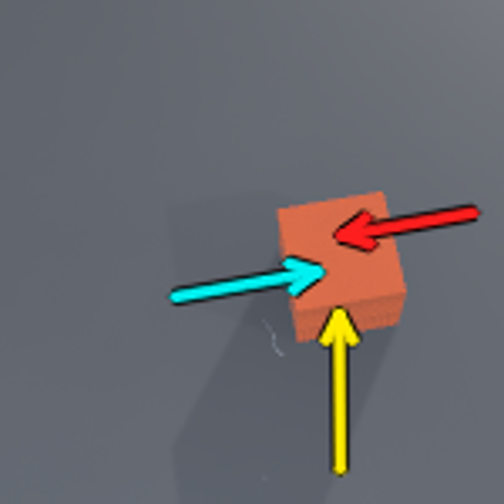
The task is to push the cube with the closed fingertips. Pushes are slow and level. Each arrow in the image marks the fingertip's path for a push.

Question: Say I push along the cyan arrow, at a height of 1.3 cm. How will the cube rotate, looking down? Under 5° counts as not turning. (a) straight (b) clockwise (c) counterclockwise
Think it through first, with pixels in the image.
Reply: The push goes from [175, 296] to [317, 272].
In the image, it goes mostly right.
The center of mass is at [339, 268].
The push's line passes through the center of mass.
Pushing right, through the center of mass, slides it with almost no turn.
Answer: a
